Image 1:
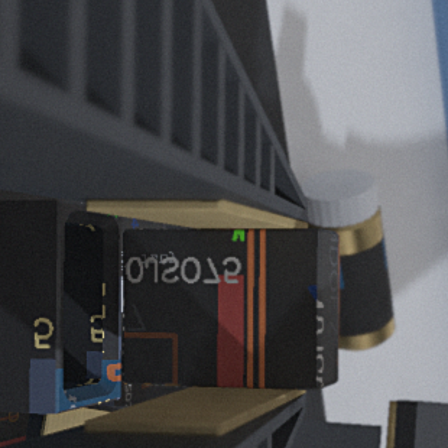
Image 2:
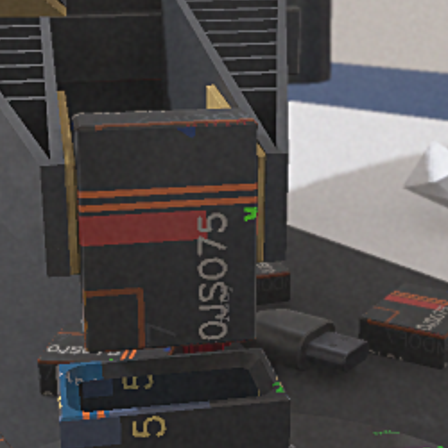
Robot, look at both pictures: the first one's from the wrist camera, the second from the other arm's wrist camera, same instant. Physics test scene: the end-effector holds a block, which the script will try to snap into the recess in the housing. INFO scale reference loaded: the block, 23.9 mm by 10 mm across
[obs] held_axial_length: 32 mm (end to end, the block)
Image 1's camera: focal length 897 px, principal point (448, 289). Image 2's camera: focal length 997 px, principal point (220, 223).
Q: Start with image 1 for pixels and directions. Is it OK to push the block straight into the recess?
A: Yes. It's lined up and straight, so push it straight in.

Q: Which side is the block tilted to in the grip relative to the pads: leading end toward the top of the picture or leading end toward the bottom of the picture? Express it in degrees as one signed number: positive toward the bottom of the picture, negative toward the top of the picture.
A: 0
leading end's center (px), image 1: (137, 306)
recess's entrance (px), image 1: (92, 305)
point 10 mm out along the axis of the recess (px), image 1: (151, 306)
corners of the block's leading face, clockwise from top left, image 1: (122, 232), (151, 235), (150, 375), (122, 381)
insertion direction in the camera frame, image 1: [-0.99, -0.01, 0.17]
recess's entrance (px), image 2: (168, 379)
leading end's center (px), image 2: (168, 334)
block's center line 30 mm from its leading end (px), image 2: (163, 128)
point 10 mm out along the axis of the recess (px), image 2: (166, 316)
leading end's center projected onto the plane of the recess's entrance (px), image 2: (169, 381)
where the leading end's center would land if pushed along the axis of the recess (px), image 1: (94, 305)
